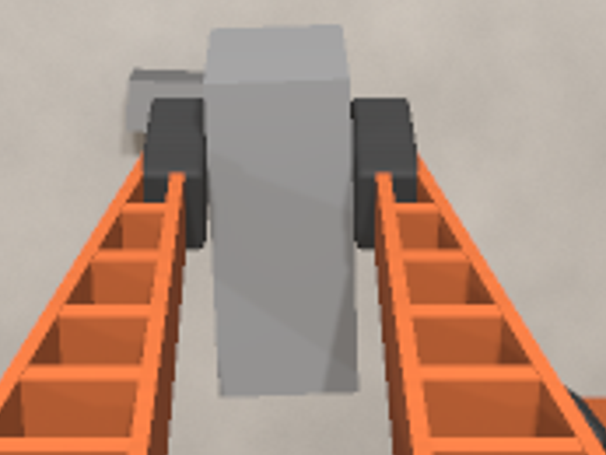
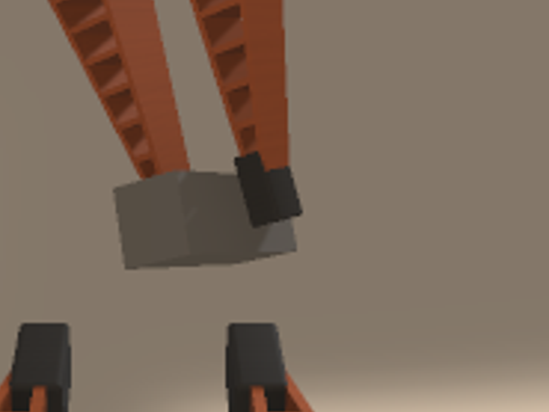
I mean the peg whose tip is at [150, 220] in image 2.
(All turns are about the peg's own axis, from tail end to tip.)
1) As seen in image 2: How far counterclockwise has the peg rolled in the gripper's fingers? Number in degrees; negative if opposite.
0
